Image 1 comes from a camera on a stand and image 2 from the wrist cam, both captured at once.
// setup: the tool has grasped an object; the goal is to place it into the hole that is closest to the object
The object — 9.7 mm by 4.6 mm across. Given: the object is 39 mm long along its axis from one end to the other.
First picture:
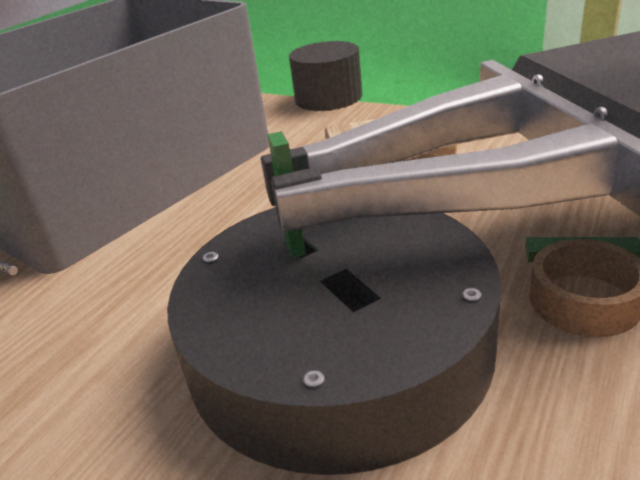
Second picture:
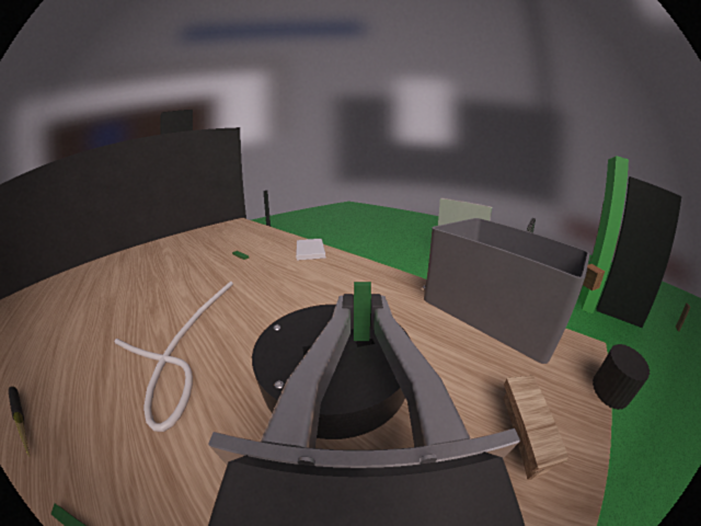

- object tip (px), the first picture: (295, 248)
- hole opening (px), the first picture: (300, 246)
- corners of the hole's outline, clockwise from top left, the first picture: (285, 242), (300, 236), (316, 250), (301, 257)
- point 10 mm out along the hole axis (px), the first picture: (296, 221)
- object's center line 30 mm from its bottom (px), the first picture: (282, 167)
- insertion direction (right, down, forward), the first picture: [0.11, 0.83, 0.55]
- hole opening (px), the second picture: (365, 342)
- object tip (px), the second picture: (361, 338)
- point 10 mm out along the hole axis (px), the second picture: (365, 329)
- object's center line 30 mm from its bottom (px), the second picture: (362, 298)
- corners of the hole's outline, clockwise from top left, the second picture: (355, 340), (371, 337), (374, 343), (357, 346)
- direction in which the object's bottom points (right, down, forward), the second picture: [0.01, 0.92, 0.38]
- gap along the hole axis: 1.2 mm
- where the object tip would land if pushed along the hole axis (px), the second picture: (361, 339)
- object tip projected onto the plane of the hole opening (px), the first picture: (296, 251)
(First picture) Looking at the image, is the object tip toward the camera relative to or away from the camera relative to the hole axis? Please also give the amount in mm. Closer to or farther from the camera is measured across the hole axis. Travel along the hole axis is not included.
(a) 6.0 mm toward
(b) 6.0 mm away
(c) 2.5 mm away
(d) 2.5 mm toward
d
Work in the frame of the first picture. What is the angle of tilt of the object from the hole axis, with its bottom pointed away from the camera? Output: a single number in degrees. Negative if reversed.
0
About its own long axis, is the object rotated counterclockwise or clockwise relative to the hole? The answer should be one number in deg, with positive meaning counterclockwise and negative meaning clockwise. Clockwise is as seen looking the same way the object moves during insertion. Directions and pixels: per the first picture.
-16
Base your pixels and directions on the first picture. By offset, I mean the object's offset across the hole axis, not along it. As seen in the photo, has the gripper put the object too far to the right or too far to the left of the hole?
It has put it too far to the left.
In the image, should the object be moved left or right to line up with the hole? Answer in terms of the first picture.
Right
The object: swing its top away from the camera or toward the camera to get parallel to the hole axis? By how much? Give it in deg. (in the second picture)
0 degrees
